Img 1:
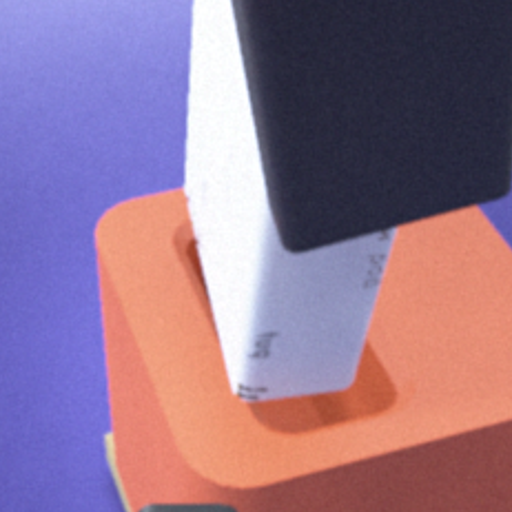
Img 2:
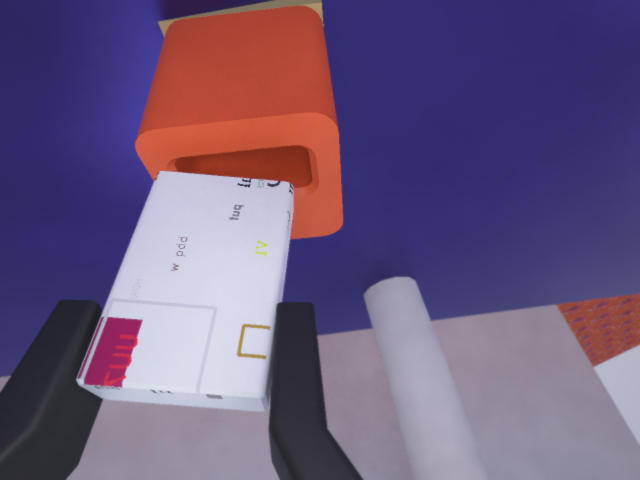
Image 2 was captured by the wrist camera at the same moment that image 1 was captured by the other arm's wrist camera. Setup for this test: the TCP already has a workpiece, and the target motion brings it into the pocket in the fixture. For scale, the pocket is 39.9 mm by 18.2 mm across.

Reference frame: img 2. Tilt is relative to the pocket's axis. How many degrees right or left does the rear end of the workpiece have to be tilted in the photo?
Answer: 7° right.

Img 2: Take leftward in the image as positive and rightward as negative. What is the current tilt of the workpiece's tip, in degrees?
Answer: -7°

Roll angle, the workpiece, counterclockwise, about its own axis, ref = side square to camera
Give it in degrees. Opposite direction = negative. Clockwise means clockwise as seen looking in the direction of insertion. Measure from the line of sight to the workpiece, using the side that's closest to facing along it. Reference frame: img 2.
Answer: 16

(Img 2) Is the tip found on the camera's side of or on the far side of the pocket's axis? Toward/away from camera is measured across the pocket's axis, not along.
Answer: camera's side

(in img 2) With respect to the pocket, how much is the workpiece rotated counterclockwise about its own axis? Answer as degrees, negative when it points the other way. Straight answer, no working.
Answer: -8

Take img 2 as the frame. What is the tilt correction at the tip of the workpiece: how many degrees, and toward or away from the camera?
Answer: 2° away from the camera

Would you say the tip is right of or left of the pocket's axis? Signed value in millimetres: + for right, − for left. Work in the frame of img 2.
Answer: -4.7

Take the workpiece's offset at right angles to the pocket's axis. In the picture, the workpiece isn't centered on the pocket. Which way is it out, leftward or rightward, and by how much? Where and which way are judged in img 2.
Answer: Leftward, 4.7 mm

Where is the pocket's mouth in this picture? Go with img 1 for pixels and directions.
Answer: (285, 306)

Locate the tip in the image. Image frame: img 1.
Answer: (263, 280)

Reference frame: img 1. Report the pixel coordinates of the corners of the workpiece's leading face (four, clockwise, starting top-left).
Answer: (189, 188), (283, 177), (348, 386), (240, 400)

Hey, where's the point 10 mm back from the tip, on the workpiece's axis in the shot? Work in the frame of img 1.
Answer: (271, 230)

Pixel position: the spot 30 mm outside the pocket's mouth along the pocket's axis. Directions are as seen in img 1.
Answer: (301, 129)

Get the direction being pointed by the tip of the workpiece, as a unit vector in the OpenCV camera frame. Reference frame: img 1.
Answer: [0.00, 0.58, 0.81]

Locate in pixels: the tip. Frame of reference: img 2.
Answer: (228, 192)

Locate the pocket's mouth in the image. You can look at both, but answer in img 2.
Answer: (246, 178)

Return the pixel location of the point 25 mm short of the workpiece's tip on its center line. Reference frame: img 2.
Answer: (209, 269)

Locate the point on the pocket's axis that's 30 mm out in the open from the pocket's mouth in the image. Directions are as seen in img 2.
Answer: (242, 262)

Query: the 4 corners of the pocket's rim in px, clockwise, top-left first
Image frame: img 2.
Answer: (169, 163), (308, 148), (313, 190), (191, 203)

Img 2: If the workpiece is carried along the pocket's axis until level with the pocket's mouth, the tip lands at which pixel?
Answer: (230, 167)

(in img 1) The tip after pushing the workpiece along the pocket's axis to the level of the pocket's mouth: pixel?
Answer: (260, 331)

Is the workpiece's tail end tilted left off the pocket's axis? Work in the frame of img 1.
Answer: no

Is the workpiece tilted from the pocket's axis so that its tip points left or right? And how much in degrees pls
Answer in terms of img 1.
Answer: 3° left

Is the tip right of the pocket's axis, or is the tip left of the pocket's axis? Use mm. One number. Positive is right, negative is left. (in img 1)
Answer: -3.2

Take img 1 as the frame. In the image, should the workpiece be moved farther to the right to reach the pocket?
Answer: Yes
